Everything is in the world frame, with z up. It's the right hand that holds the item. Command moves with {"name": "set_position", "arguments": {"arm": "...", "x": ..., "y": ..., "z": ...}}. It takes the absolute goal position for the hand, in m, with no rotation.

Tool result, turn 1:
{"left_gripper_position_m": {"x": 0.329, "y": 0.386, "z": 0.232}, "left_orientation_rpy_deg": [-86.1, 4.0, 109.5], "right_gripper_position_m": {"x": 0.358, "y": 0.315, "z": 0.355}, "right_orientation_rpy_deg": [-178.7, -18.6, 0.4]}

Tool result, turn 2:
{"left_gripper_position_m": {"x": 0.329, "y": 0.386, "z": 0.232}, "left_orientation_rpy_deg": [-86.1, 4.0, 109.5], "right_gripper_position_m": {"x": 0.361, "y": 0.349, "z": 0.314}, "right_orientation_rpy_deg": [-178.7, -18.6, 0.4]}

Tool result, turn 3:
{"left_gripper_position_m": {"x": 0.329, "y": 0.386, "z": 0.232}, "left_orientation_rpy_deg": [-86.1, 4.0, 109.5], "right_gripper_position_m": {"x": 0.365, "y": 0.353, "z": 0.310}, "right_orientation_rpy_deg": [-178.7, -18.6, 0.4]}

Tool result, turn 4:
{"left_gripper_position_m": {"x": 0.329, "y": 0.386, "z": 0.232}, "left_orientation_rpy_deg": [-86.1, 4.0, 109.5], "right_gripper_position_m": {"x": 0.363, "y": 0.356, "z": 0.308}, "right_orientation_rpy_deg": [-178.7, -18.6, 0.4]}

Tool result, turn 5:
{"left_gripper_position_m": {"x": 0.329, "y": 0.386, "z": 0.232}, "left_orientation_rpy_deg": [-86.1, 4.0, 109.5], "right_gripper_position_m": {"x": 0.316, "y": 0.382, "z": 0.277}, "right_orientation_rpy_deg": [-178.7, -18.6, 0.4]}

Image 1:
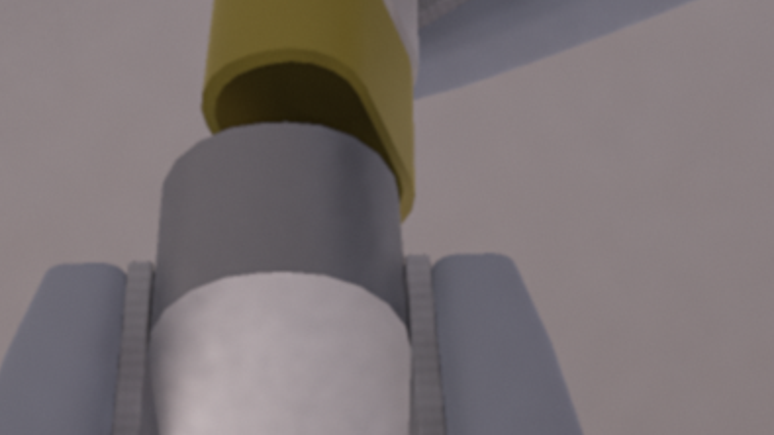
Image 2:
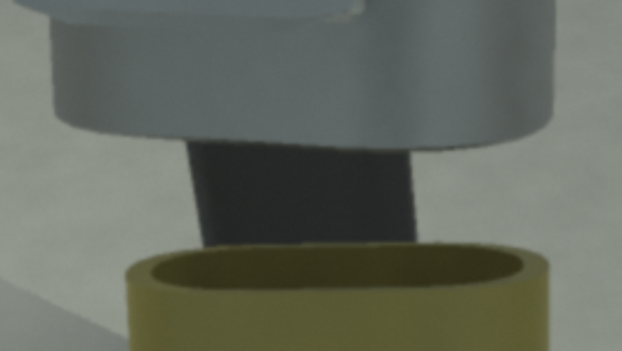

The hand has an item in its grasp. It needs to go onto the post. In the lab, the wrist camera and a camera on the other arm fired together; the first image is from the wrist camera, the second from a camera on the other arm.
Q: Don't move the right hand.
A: {"name": "set_position", "arguments": {"arm": "right", "x": 0.316, "y": 0.382, "z": 0.277}}

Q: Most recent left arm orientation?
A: [-86.1, 4.0, 109.5]
